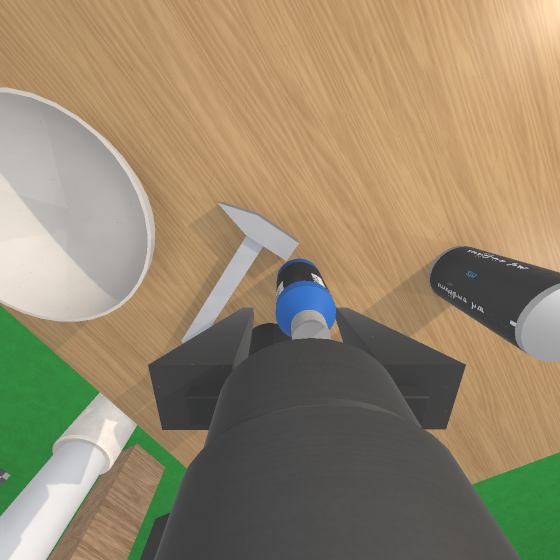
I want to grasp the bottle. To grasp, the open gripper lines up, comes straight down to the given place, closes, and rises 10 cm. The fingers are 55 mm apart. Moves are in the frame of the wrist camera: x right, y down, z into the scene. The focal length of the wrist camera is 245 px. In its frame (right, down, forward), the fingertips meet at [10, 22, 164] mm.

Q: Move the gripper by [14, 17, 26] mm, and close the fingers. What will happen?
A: It's held firmly, and lifts cleanly.

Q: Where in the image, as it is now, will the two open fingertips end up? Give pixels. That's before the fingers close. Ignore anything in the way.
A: [275, 330] and [346, 330]

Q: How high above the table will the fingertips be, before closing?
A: 114 mm

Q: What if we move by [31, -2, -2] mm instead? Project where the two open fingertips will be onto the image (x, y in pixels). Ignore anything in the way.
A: [300, 310] and [384, 310]

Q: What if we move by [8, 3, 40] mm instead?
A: [268, 310] and [334, 310]
